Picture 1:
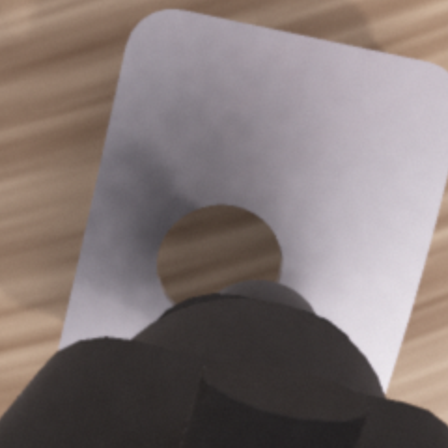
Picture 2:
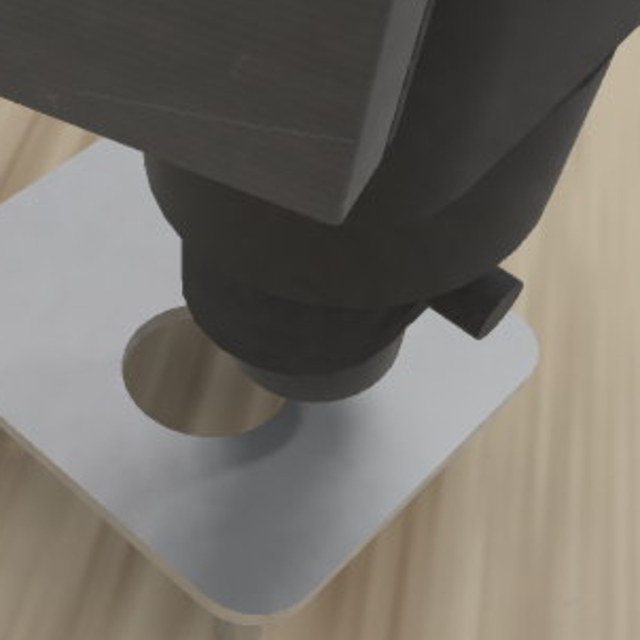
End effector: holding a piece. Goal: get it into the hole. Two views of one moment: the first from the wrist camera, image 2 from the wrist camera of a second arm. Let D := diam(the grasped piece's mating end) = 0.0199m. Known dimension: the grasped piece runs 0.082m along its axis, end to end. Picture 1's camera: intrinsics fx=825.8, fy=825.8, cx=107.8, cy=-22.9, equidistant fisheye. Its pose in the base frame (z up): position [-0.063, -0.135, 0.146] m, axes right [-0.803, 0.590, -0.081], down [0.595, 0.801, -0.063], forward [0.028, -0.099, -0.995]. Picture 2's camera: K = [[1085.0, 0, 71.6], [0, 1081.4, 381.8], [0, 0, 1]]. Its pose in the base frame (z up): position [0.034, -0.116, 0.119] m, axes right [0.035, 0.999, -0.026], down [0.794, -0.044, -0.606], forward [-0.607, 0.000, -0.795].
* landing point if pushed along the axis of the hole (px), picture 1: [253, 320]
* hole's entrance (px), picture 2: [206, 367]
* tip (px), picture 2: [311, 330]

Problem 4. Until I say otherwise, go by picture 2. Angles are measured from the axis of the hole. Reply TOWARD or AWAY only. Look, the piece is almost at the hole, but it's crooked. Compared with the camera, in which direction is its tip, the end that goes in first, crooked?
AWAY

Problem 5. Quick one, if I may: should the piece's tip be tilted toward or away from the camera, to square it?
Toward
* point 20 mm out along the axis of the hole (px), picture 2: [220, 251]

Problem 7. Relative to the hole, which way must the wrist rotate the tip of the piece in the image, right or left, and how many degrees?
Left, 2 degrees
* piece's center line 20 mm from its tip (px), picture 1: [247, 391]
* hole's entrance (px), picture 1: [219, 265]

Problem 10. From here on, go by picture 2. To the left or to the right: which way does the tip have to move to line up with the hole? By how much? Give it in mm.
11 mm left

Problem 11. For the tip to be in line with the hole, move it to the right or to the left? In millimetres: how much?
11 mm left
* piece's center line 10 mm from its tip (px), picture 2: [319, 280]
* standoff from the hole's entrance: 8 mm
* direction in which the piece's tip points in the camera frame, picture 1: [0.23, 0.04, 0.97]
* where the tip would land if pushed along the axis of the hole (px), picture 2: [301, 370]
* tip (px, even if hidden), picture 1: [257, 336]
